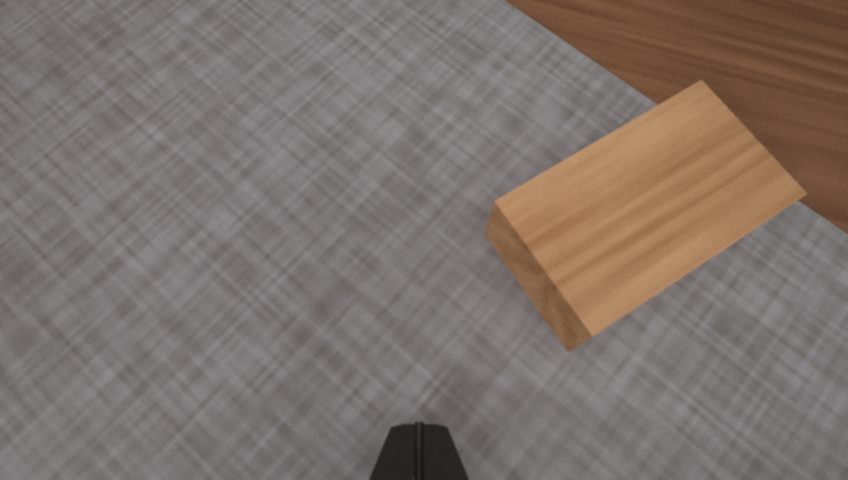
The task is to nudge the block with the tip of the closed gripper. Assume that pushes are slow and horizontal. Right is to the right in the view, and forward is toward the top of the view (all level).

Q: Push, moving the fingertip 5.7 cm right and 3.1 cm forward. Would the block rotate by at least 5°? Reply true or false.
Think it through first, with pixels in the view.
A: The push goes from (419, 434) to (667, 292).
In the view, it goes mostly right.
The center of mass is at (635, 215).
The push's line passes below the center of mass.
Pushing right, below the center of mass, turns it counterclockwise.
Answer: true

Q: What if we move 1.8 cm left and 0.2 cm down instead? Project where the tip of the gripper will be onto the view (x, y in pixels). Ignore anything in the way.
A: (332, 434)

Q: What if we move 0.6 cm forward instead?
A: (419, 404)

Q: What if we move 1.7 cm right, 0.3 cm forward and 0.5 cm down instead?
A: (499, 422)
